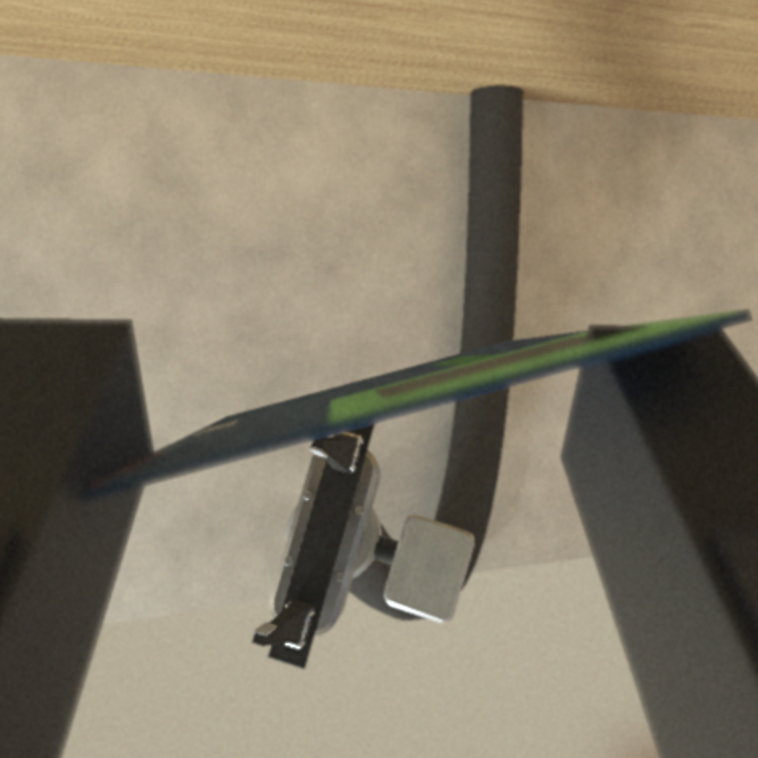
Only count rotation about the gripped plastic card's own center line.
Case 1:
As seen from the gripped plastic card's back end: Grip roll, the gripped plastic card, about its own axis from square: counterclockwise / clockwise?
counterclockwise
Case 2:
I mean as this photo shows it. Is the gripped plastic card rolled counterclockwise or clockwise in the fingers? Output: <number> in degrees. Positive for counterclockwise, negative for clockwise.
16
